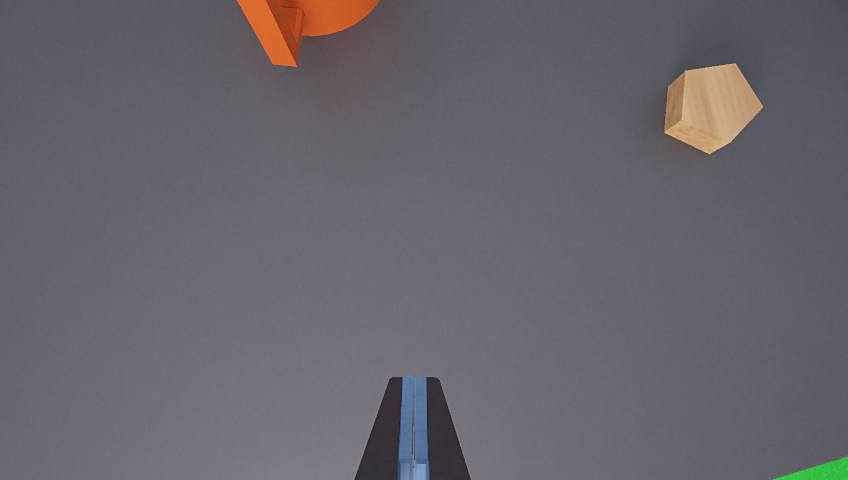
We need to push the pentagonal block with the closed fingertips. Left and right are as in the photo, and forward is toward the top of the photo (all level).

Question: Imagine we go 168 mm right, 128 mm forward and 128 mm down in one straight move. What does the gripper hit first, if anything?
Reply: Nothing
